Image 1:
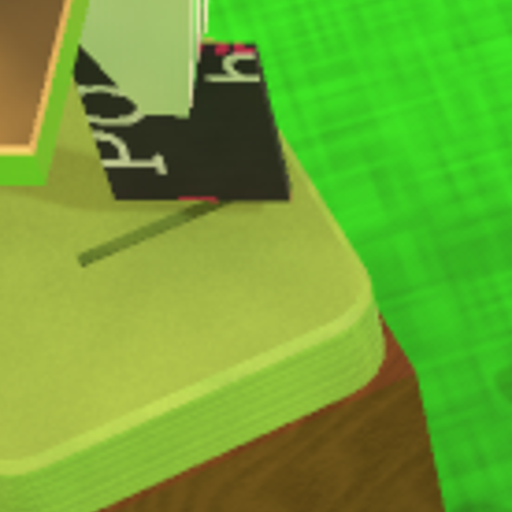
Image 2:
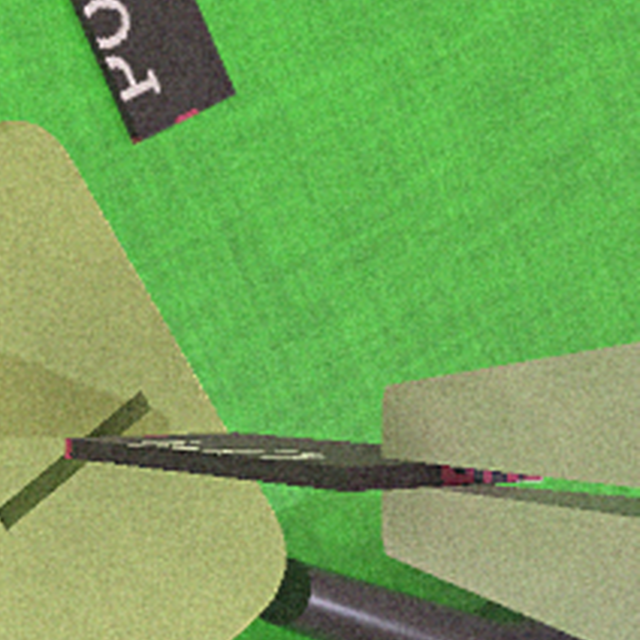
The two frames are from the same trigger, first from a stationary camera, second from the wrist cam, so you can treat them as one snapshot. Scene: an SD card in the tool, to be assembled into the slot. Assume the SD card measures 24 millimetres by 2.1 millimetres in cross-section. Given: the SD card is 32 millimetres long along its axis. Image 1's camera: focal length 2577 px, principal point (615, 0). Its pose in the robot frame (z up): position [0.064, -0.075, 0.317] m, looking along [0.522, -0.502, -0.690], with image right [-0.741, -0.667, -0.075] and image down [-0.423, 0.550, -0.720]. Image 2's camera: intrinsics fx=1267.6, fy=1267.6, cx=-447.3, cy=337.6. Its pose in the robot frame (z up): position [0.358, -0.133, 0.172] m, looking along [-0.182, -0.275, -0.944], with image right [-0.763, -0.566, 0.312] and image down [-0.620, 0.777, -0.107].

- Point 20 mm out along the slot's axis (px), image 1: (133, 124)
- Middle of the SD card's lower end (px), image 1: (203, 195)
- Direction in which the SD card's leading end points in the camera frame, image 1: [0.05, 0.64, 0.77]
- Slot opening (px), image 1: (163, 225)
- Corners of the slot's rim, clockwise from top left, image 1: (75, 255), (242, 184), (248, 195), (82, 267)
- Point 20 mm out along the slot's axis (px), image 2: (222, 455)
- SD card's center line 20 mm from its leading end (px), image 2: (321, 461)
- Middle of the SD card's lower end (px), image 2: (152, 444)
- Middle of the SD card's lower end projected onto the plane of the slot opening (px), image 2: (121, 445)
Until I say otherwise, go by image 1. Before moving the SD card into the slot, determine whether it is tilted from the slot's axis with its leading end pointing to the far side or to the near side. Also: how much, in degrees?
6 degrees to the far side
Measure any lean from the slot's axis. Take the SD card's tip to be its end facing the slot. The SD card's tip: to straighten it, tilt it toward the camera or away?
Toward, by 6°.
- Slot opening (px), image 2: (75, 458)
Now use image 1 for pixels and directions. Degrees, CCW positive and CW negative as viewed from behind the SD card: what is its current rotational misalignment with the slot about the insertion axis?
-31°
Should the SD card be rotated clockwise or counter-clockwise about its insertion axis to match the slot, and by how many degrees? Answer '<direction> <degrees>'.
counter-clockwise 31
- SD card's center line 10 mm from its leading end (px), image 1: (191, 151)
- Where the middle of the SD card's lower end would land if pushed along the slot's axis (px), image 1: (209, 218)
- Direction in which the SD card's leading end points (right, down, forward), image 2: [-0.35, 0.00, 0.94]
